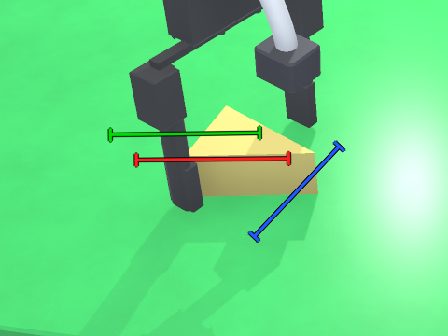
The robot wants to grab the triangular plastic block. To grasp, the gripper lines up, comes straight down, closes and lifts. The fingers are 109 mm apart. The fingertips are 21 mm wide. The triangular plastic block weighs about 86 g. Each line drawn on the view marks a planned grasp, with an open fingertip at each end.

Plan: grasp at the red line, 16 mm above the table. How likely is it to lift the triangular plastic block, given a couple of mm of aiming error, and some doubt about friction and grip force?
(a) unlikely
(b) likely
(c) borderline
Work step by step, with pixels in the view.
Open fingertips: (136, 160) and (288, 158)
Way in: a finger hits the triangular plastic block at (287, 145).
Answer: a
